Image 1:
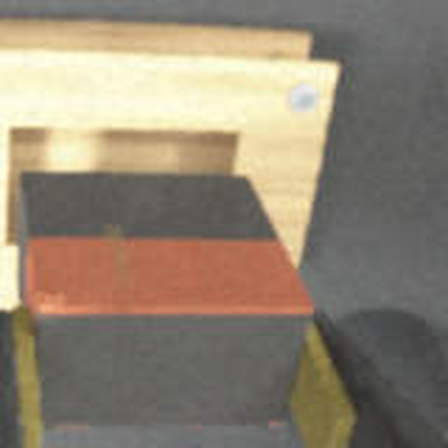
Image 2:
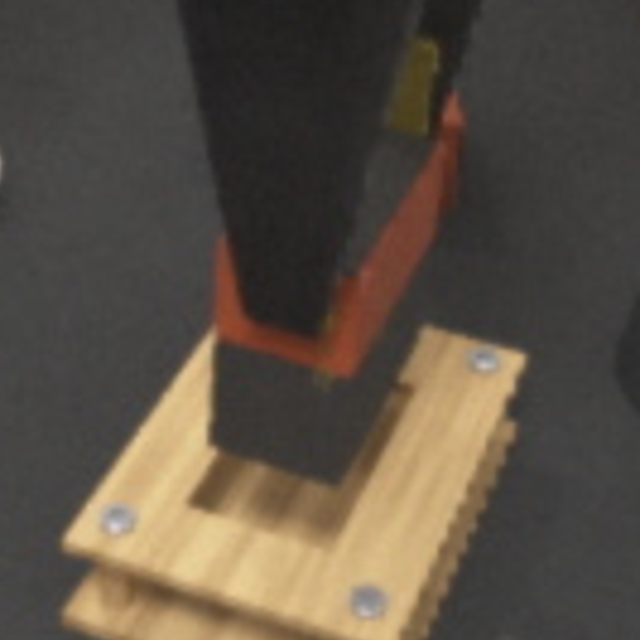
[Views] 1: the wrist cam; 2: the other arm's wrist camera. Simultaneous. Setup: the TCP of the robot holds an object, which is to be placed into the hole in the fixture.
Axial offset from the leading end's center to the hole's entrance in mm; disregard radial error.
9.8 mm

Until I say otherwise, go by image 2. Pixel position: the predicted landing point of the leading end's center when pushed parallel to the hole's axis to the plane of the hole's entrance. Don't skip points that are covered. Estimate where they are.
(314,445)

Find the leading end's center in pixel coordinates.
(318,393)

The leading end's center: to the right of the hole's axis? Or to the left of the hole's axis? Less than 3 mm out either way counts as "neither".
neither

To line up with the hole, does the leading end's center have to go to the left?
yes

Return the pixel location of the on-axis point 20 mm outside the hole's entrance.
(314,334)

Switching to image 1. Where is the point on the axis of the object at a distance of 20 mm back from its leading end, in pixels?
(150,299)

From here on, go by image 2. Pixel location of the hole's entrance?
(306,443)

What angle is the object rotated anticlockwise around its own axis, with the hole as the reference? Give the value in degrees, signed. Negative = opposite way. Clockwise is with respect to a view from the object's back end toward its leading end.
0

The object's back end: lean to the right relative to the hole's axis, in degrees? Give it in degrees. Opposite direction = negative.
1

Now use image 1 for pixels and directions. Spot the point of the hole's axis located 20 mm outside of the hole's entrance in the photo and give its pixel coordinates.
(140,253)

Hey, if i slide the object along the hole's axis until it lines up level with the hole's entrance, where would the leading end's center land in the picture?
(120,195)

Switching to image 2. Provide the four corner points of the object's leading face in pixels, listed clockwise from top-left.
(302,308), (415,342), (336,488), (212,448)

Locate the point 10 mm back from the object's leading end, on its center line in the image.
(323,338)

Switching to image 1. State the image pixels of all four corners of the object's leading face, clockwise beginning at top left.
(23,172), (242,176), (225,276), (19,274)

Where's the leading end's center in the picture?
(129,225)

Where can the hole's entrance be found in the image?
(121,189)
